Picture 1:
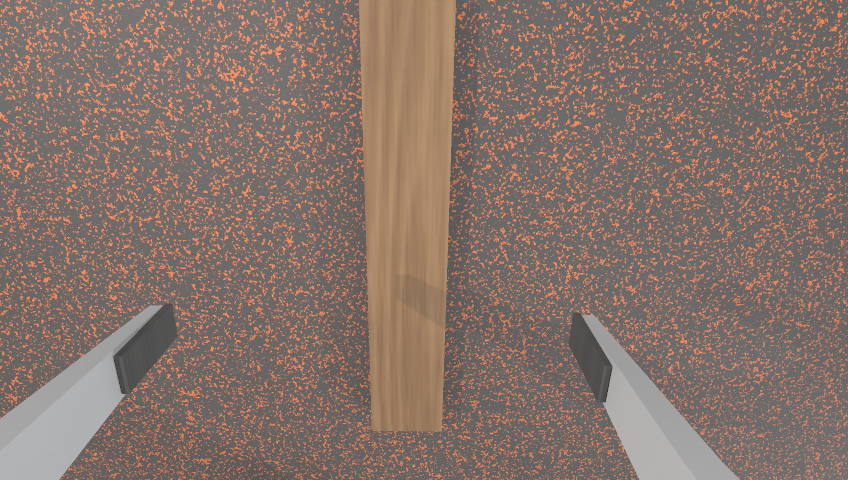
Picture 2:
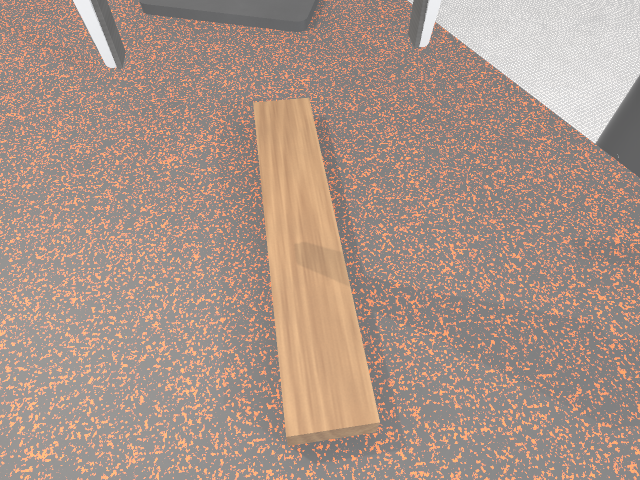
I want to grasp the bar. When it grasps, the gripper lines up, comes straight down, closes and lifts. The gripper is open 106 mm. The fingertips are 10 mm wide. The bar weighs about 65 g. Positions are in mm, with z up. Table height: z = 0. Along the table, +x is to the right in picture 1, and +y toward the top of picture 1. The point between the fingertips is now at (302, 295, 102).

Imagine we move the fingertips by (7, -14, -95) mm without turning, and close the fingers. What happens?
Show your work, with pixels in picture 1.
Open fingertips: (290, 239) and (522, 245)
Their height above the table: 6 mm
Way in: clear.
The fingers overlap it by 9 mm from their tips.
Width at the pads: 35 mm
Once gripped, the pads press on it head-on.
Weight: about 65 g
Center of mass: (407, 242), 0 mm horizontally from the middle of where it's gripped
The pads can hold that.
Answer: It's held firmly, and lifts cleanly.
